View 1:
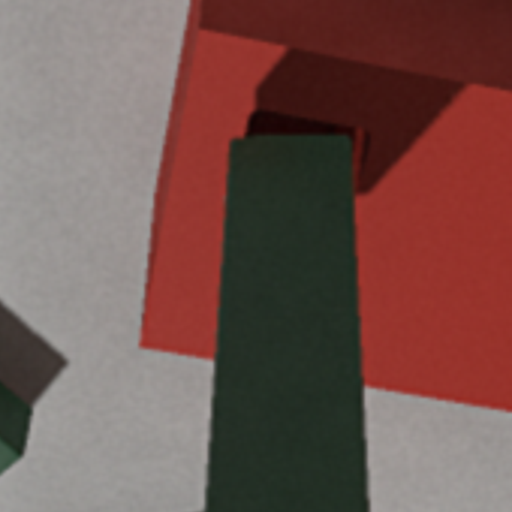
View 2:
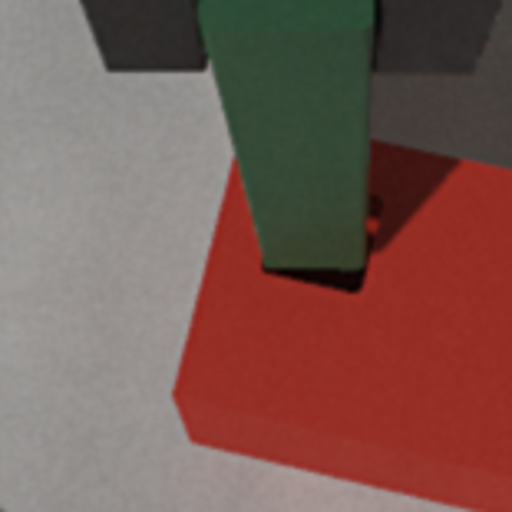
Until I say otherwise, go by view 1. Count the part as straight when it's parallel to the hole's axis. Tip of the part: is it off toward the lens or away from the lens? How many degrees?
Toward the lens, 4°

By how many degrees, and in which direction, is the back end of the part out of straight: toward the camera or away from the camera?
4°, away from the camera

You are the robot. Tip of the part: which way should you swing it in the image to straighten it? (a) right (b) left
b

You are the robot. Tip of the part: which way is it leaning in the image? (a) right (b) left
a

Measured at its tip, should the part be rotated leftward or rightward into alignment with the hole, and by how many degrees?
Leftward, 2°

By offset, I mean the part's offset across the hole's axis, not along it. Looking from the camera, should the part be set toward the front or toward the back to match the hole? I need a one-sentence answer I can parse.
It should be set toward the back.

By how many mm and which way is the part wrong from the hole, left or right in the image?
0.8 mm left

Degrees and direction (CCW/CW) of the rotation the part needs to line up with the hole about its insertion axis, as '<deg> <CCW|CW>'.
13 CW

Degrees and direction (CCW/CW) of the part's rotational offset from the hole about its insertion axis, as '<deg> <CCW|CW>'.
13 CCW
